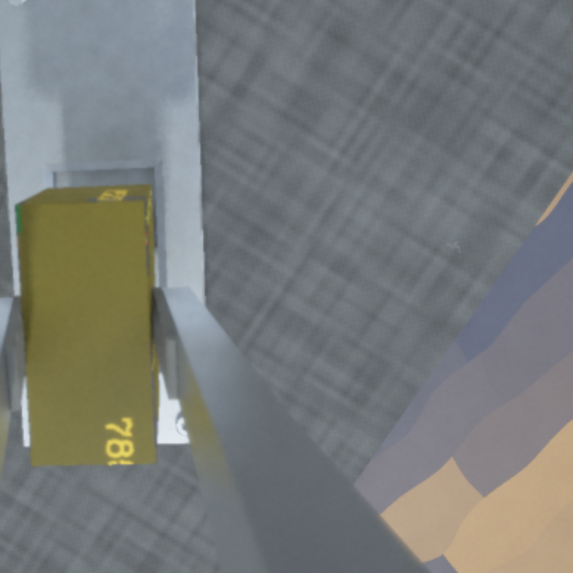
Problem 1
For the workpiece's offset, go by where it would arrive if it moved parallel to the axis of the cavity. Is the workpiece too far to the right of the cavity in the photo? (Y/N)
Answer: Y
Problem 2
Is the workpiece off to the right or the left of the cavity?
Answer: It's off to the right.
